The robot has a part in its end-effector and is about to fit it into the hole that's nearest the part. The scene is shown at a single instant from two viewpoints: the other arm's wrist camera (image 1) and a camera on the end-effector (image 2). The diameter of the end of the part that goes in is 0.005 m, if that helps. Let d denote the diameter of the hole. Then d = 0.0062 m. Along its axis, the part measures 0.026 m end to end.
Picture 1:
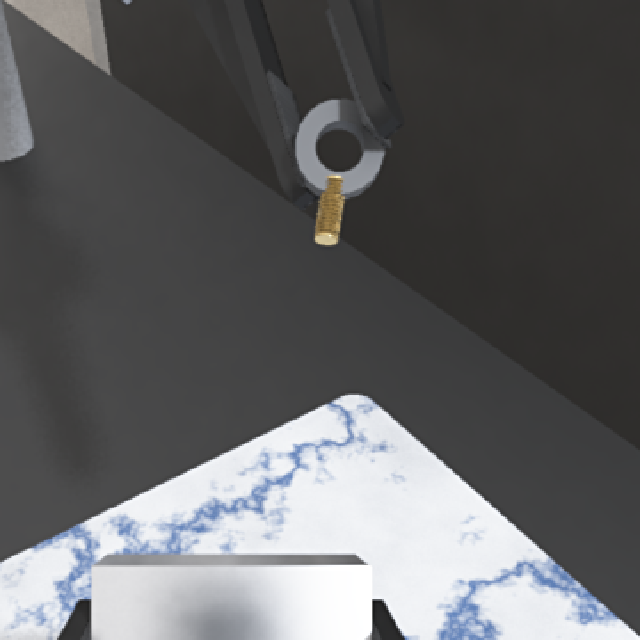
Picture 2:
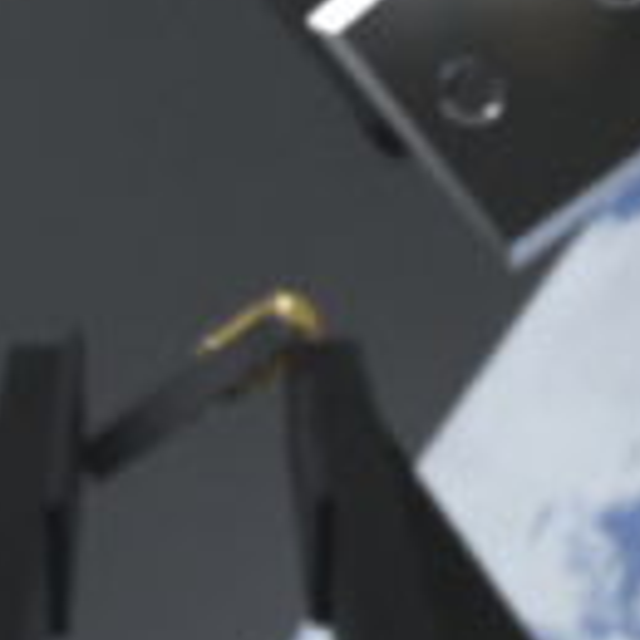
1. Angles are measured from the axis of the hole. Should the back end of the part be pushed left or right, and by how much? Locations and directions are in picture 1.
Left, 9°
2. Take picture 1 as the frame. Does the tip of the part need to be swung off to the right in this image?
Yes.
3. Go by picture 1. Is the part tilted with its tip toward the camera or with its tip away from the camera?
It's tilted 6° with its tip away from the camera.
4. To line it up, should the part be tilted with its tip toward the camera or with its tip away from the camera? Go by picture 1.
Tilt it 6° with its tip toward the camera.
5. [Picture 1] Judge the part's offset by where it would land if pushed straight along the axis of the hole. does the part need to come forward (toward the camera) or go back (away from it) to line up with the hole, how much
forward, 2 mm
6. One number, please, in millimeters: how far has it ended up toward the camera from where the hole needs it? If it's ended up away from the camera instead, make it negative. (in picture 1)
-2 mm
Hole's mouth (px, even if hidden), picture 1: (306, 561)
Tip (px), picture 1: (325, 240)
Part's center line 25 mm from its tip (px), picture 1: (345, 110)
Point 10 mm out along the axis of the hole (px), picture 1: (306, 511)
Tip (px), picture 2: (290, 323)
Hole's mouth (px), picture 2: (470, 90)
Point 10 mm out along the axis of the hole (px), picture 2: (452, 112)
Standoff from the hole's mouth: 65 mm
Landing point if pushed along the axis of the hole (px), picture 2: (450, 126)
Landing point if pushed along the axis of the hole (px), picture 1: (326, 562)
